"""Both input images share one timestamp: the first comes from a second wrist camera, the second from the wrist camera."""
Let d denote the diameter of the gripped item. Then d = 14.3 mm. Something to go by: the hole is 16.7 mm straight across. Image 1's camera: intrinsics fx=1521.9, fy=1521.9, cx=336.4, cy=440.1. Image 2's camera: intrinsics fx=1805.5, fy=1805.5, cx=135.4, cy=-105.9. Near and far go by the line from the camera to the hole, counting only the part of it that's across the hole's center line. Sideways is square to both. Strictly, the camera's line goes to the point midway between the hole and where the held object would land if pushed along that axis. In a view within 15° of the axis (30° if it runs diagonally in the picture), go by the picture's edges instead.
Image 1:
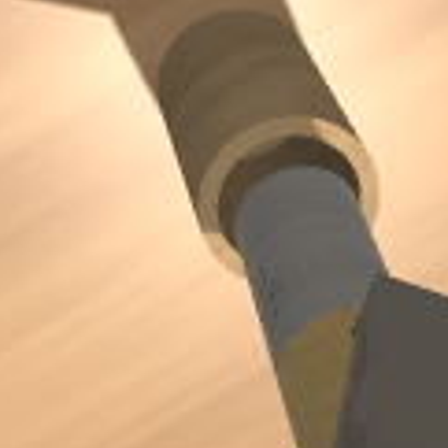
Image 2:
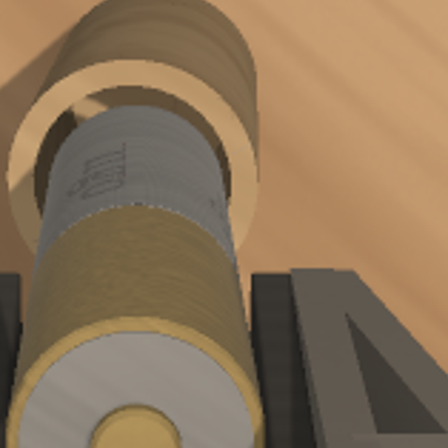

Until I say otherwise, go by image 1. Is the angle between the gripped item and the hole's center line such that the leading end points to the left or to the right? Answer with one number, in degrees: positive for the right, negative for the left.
3
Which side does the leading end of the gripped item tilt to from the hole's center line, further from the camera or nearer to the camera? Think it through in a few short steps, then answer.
Leading end at x=297, y=221
20 mm back along its center line: x=332, y=320
If it were straight, that would be at x=336, y=309
The difference has a component of 8.3 px further from the camera
At about 8.35 px/mm, that's 8.3 / 8.35 = 1.0 mm
Its back end leans asin(1.0 / 20) = 3° that way, so its leading end points nearer to the camera
So: nearer
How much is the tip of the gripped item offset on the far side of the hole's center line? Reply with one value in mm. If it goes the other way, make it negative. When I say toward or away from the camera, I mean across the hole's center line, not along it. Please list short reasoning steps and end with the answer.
Image 1: leading end at x=297, y=221, hole at x=289, y=204
Image 2: leading end at x=135, y=189, hole at x=132, y=182
Let g be the gap along the axis, d the offset away from image 1's camera, and s the offset to the right in image 1
s ≈ -0.1 mm
In image 1 it looks 2.1 mm out along the axis: 0.47 g + 0.88 d = 2.1
In image 2 it looks 0.4 mm out along the axis: 0.28 g - 0.79 d - 0.55 s = 0.4
Solving: g = 3.2 mm, d = 0.7 mm
So: 0.7
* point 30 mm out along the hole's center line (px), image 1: x=350, y=337
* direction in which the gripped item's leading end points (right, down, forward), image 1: [-0.20, -0.61, 0.77]
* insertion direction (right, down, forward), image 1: [-0.22, -0.56, 0.80]
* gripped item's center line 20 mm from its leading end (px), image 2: x=135, y=267
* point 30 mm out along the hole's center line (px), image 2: x=101, y=305
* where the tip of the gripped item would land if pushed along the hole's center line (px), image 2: x=138, y=178
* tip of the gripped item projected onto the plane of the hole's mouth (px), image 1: x=291, y=209
